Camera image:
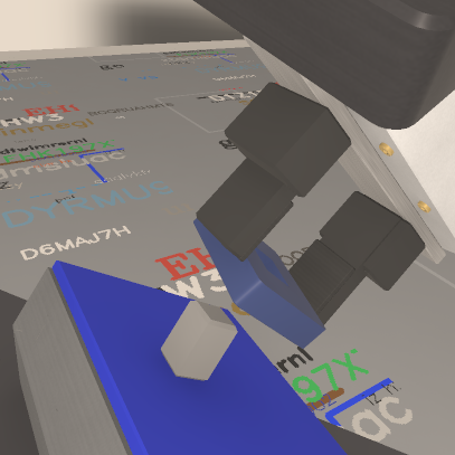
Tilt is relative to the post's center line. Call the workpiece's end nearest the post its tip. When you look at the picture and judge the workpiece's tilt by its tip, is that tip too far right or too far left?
The tip is too far left.
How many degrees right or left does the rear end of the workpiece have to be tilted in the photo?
16° left.
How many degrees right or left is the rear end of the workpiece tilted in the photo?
16° right.
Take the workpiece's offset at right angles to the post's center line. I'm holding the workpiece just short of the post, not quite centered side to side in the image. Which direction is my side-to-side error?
Rightward.
